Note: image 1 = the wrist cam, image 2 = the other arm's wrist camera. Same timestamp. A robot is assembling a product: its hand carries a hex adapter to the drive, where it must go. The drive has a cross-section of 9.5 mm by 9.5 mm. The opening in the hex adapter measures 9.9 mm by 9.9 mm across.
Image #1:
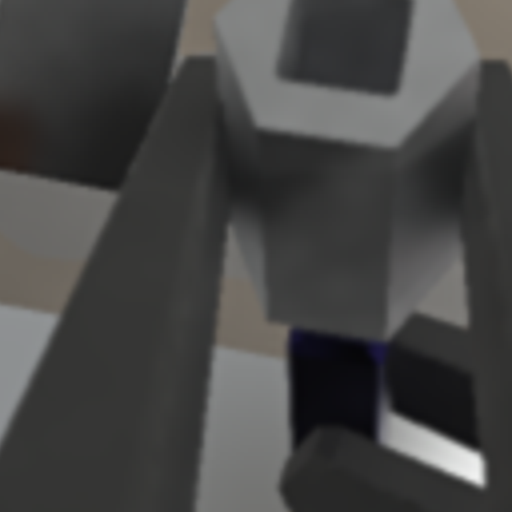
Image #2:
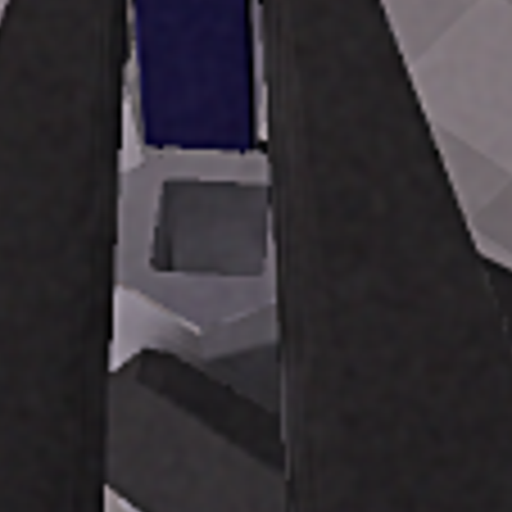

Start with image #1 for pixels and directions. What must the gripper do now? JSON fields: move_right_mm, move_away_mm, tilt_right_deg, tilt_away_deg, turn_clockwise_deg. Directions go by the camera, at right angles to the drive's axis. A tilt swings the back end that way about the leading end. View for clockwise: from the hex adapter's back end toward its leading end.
{"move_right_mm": -0.1, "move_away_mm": 0.1, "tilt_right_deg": 0, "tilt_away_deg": 0, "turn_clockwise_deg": 0}
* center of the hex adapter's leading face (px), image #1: [343, 239]
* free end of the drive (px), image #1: [341, 307]
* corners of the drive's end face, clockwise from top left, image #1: [308, 264], [388, 276], [375, 352], [294, 338]
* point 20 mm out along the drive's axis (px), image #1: [342, 206]
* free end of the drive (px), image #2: [205, 116]
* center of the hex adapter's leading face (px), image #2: [212, 226]
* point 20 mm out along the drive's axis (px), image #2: [214, 271]
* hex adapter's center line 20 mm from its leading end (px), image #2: [220, 371]
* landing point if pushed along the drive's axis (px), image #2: [205, 117]
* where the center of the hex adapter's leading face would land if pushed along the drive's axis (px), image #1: [343, 308]
